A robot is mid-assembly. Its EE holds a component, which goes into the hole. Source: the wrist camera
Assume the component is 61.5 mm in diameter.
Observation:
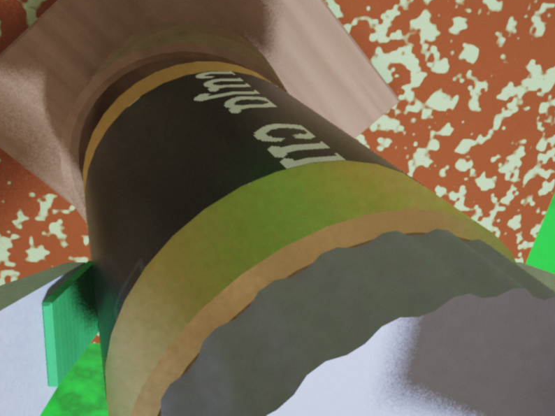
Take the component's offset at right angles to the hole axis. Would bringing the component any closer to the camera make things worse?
Yes
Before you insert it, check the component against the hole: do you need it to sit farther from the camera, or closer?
Farther
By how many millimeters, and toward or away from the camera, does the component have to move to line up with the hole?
3.7 mm away from the camera.
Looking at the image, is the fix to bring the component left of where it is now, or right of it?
The fix is to bring it left.
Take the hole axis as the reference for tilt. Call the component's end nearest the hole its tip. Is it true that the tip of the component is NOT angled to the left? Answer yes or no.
no
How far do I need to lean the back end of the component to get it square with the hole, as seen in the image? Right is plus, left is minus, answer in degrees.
-13°
